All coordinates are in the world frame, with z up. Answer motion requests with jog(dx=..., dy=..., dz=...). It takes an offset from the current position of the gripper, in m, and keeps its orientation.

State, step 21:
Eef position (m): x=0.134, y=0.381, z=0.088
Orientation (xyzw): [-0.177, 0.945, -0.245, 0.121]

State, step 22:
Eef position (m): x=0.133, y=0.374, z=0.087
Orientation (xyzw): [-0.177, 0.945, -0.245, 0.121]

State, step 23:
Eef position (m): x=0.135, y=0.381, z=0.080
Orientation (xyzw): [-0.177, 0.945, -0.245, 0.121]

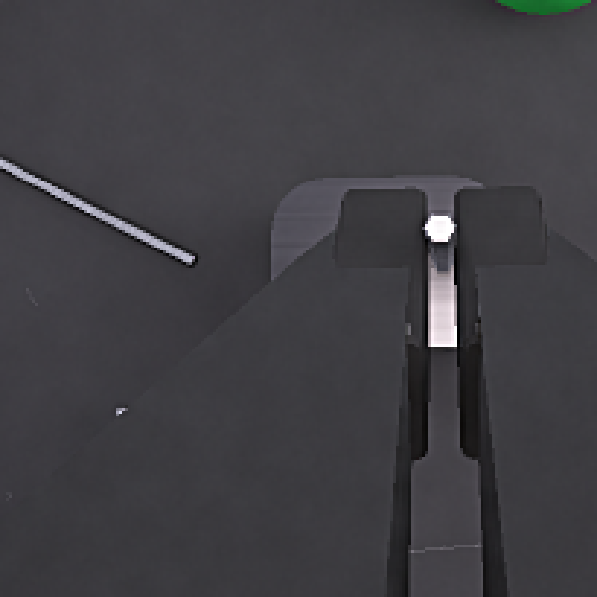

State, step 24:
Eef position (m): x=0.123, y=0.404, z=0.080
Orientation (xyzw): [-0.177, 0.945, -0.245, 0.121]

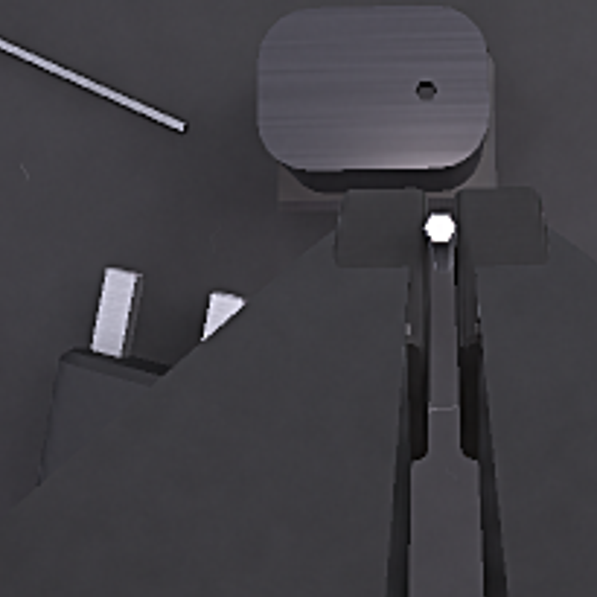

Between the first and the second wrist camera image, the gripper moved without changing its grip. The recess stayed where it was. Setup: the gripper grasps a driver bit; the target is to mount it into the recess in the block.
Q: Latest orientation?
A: [-0.177, 0.945, -0.245, 0.121]
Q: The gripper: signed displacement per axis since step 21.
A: x=-0.011, y=0.023, z=-0.008
